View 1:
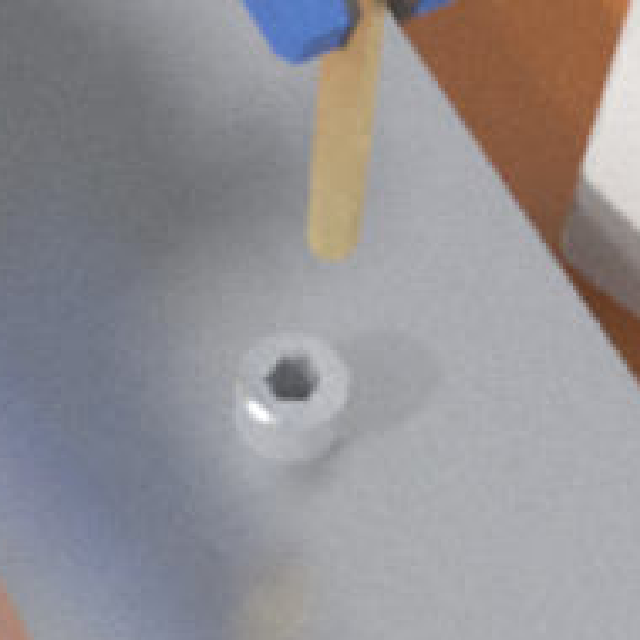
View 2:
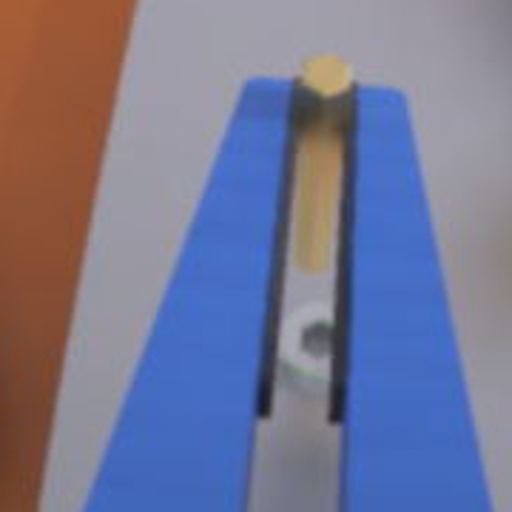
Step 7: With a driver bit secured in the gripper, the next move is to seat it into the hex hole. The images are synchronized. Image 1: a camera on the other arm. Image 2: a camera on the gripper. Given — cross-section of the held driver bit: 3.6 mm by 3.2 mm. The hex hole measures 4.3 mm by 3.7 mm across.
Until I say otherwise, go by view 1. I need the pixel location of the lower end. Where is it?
[332, 243]
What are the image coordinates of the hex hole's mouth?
[293, 376]
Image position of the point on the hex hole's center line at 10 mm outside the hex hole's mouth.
[302, 296]
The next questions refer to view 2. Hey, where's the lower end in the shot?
[311, 258]
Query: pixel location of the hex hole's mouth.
[319, 338]
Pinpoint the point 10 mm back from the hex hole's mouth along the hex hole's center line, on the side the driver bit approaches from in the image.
[320, 303]
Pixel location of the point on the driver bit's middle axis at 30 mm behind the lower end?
[325, 84]
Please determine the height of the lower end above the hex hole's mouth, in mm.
17 mm
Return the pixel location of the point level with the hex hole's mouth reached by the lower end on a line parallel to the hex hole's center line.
[310, 324]
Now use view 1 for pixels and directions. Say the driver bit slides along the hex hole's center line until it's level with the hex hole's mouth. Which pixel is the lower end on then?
[314, 387]
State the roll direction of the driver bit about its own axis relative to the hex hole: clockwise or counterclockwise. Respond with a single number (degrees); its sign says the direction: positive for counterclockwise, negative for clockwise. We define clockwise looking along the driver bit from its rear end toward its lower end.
0
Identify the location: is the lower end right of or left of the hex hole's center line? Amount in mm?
Right, 2 mm
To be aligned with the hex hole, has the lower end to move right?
No
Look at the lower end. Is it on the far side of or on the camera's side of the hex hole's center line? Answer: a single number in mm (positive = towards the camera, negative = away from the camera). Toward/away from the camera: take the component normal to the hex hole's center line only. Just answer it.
1
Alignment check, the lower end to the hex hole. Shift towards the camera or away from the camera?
Away
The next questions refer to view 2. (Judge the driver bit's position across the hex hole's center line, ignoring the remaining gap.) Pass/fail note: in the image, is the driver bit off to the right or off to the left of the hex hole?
Off to the left
